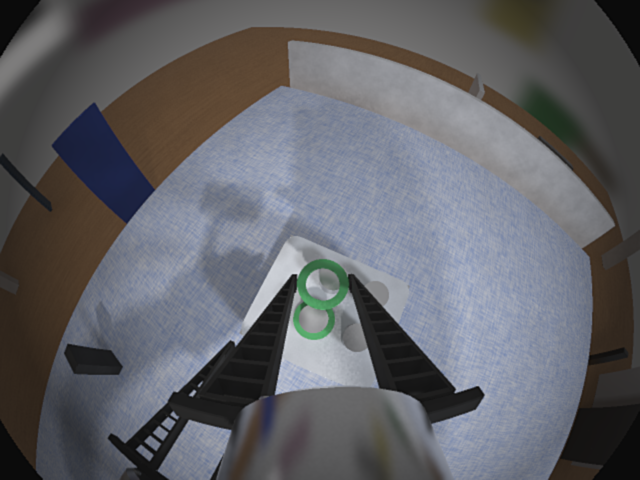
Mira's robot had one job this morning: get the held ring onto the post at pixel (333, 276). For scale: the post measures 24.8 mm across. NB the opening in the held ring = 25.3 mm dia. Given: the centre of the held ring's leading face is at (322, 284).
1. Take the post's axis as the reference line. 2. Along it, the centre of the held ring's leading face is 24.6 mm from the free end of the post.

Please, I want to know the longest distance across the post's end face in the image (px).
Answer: 28 px

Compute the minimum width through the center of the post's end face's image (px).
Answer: 27 px

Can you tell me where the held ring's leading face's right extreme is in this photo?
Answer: (348, 284)

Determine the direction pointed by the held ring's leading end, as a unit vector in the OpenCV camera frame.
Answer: [0.00, 0.38, 0.92]

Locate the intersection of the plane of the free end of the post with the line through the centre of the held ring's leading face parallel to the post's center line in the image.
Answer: (322, 290)

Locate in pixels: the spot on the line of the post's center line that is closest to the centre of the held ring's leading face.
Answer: (335, 269)

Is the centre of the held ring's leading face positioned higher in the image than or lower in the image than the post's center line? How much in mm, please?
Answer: lower, 12.1 mm

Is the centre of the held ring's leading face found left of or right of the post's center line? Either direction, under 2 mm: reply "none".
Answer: left

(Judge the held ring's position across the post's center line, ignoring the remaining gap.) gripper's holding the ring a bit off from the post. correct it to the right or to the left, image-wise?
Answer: to the right
